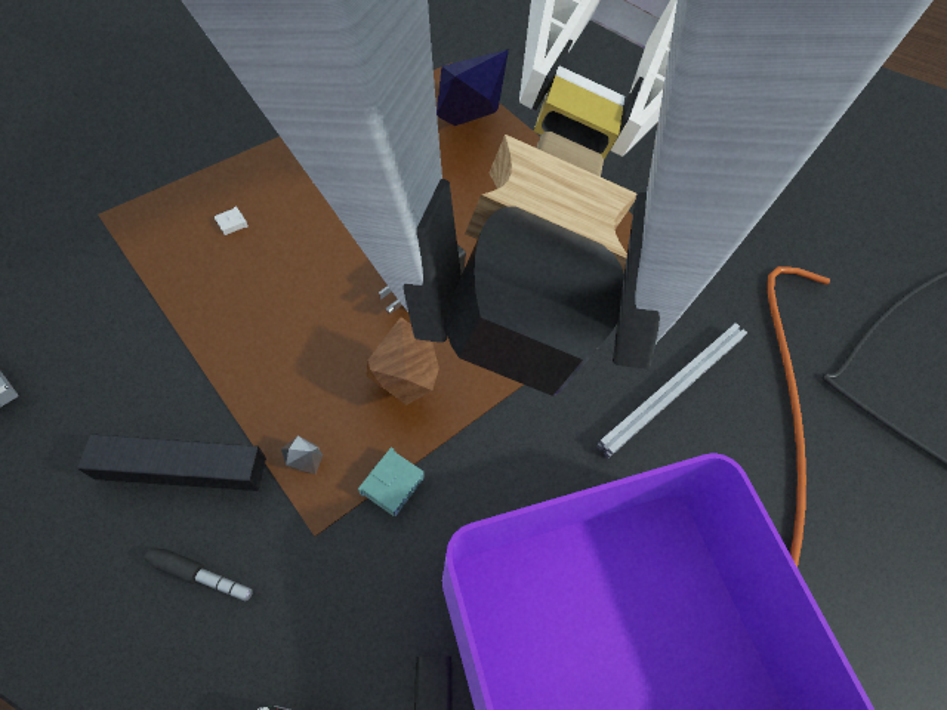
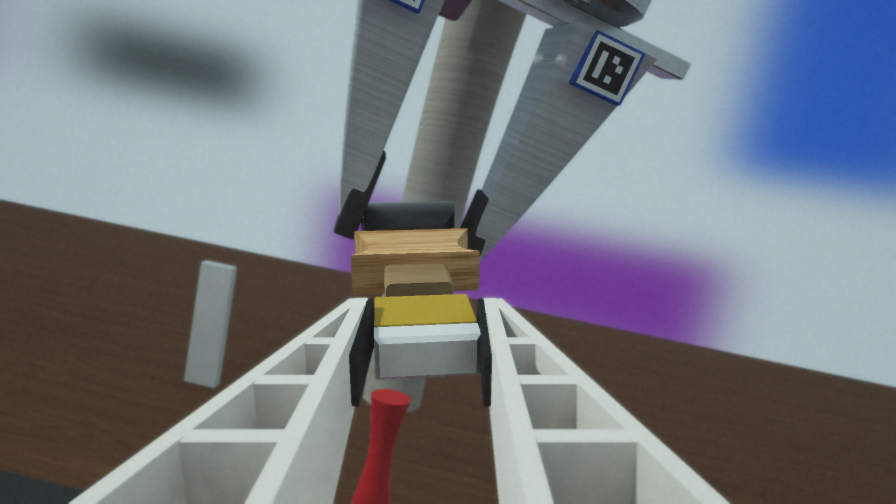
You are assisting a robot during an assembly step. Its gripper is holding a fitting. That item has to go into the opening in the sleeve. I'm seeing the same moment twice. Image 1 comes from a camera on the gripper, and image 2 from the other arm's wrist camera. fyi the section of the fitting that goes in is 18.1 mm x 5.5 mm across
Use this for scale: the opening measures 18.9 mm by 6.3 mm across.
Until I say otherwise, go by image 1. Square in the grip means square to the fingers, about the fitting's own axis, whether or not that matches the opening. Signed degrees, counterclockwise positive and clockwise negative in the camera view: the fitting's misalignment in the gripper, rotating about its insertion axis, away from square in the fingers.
-23°
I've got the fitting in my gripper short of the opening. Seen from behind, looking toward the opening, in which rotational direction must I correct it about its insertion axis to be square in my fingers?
Counter-clockwise
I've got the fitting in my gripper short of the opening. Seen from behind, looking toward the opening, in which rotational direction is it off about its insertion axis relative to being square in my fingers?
Clockwise
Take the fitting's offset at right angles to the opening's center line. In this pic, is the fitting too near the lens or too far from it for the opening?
Too near
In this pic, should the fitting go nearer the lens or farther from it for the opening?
Farther
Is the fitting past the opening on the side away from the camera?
No
